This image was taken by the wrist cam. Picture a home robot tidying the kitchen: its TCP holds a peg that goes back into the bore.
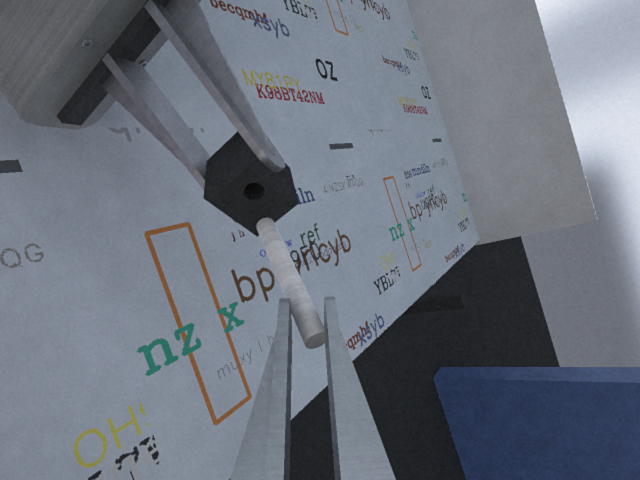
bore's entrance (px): (254, 191)
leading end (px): (265, 225)
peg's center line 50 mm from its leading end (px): (296, 296)
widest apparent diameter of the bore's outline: 21 px
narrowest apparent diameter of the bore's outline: 17 px
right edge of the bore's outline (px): (264, 190)
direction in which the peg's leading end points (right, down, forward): [-0.36, -0.63, 0.69]
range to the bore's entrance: 17.7 cm
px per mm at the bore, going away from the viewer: 1.8
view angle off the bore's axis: 33°
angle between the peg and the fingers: 20°
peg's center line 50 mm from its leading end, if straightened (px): (274, 300)
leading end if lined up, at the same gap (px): (254, 192)
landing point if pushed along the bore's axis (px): (265, 224)
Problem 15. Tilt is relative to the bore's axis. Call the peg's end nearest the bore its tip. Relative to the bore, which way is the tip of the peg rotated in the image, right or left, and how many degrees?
Left, 11 degrees
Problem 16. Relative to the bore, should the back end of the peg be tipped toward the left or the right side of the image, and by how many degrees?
Toward the left side, 11 degrees
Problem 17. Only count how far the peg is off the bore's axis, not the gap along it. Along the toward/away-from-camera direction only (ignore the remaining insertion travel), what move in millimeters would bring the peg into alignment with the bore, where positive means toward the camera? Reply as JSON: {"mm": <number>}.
{"mm": 20.1}
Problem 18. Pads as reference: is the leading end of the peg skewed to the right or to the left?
left
